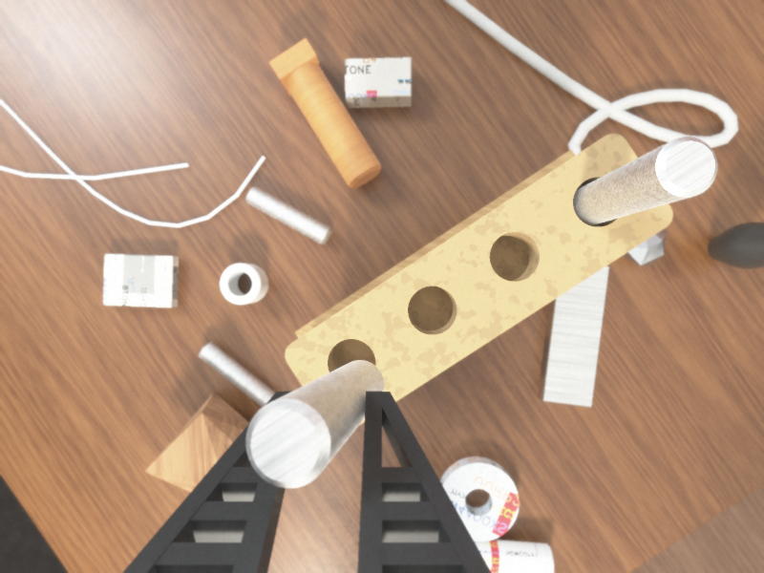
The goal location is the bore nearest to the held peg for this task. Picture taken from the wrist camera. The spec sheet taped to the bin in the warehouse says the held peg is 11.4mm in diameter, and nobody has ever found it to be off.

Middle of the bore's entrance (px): [351, 363]
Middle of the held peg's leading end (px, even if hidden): [361, 383]
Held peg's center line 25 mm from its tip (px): [337, 403]
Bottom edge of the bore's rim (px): [351, 387]
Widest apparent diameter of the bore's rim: 49 px
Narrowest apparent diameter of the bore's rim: 48 px
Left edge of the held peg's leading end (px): [342, 383]
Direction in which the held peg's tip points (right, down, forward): [0.14, 0.05, 0.99]
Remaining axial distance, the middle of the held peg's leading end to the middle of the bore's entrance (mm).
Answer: Unclear when looking along the axis: roughly 19 to 33 mm. A look from the side would settle it.
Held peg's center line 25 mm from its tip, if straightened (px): [349, 412]
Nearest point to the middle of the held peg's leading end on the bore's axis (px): [341, 378]
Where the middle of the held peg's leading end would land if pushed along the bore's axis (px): [367, 367]
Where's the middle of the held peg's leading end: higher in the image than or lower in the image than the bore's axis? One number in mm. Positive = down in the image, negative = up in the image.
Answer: 1
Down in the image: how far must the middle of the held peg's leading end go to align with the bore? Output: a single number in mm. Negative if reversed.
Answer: -1
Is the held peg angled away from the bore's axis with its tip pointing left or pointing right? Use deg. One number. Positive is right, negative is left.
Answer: 5
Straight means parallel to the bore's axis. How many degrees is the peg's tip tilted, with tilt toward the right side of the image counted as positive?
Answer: 5°
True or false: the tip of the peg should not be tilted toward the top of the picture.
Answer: False
